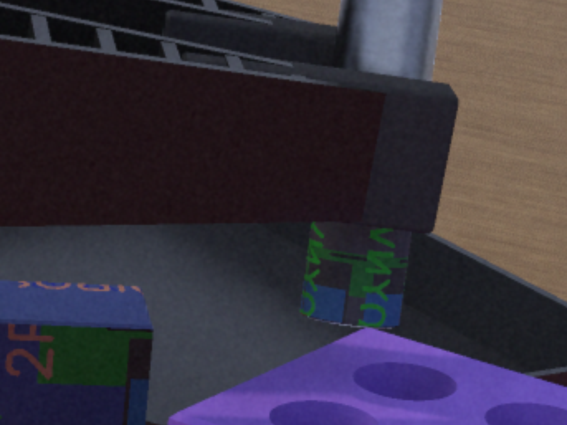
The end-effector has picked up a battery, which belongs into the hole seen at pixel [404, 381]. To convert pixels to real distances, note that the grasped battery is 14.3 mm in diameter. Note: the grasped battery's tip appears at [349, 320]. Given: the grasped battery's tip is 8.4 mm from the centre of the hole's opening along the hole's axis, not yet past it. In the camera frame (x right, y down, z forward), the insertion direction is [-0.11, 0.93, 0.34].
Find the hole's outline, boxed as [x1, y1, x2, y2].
[352, 362, 456, 400]
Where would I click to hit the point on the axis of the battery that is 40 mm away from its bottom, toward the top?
[386, 41]
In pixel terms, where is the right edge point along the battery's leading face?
[398, 327]
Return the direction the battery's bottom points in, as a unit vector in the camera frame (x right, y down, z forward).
[-0.13, 0.98, 0.13]
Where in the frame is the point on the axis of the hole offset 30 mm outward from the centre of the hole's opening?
[427, 182]
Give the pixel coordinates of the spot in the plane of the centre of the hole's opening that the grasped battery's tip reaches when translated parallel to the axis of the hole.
[343, 375]
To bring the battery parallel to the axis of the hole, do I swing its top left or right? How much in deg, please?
Left, 1°
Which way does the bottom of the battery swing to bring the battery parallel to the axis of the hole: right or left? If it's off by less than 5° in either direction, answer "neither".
neither
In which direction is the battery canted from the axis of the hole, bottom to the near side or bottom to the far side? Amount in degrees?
Near side, 13°
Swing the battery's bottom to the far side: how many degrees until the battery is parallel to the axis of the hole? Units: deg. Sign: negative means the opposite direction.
13
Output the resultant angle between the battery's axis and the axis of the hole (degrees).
13°
